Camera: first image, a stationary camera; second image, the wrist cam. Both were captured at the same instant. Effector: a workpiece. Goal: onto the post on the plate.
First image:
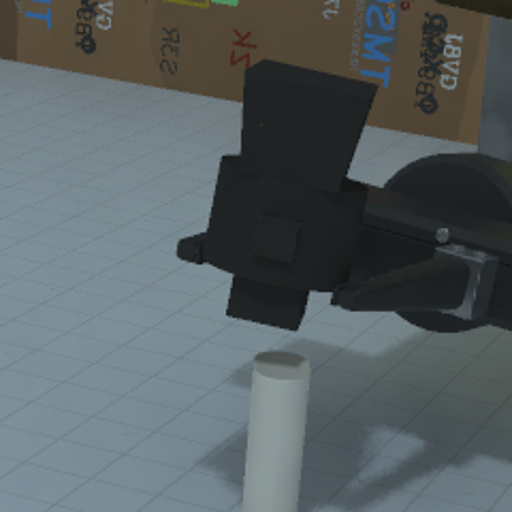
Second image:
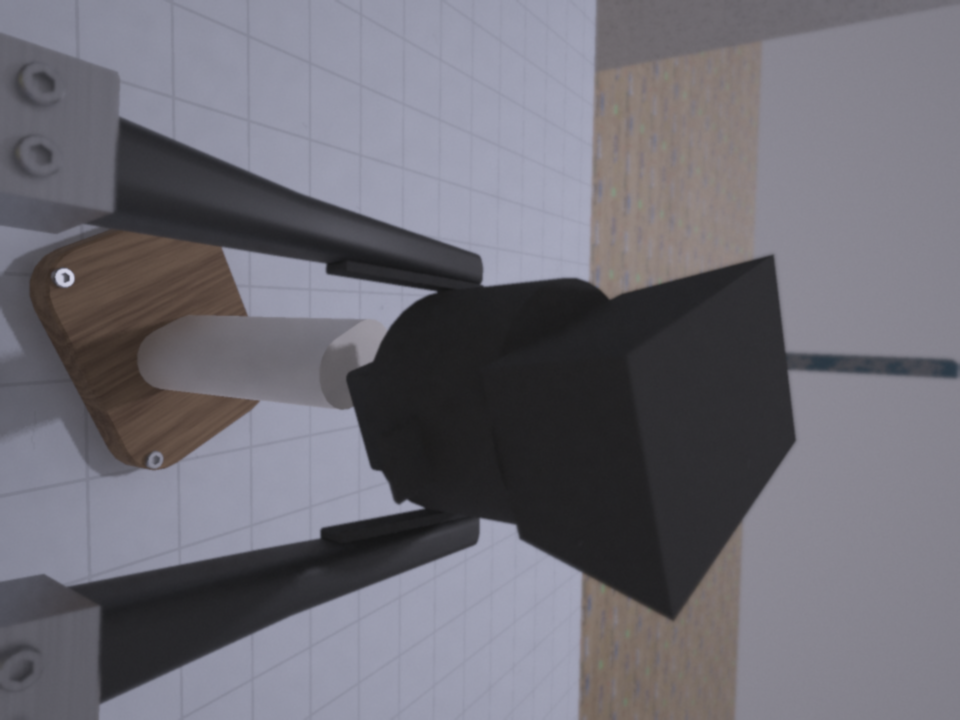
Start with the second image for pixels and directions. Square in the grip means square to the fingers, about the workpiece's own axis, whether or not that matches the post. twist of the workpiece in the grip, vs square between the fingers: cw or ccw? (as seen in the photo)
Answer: ccw
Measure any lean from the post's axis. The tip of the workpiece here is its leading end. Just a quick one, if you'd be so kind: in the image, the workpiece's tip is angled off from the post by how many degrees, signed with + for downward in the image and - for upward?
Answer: +3°
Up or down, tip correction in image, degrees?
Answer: Up 3°
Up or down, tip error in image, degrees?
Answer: Down 3°
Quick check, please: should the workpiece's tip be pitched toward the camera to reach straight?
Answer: Yes
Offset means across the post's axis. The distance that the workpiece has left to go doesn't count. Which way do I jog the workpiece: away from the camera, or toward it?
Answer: toward
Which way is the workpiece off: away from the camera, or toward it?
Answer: away
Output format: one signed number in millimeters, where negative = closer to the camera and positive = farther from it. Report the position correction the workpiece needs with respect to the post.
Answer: -1
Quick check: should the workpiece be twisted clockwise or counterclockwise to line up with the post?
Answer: counterclockwise
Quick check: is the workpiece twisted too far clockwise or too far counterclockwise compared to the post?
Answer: clockwise
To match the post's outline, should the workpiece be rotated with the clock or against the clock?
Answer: against
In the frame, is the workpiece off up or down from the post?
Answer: down
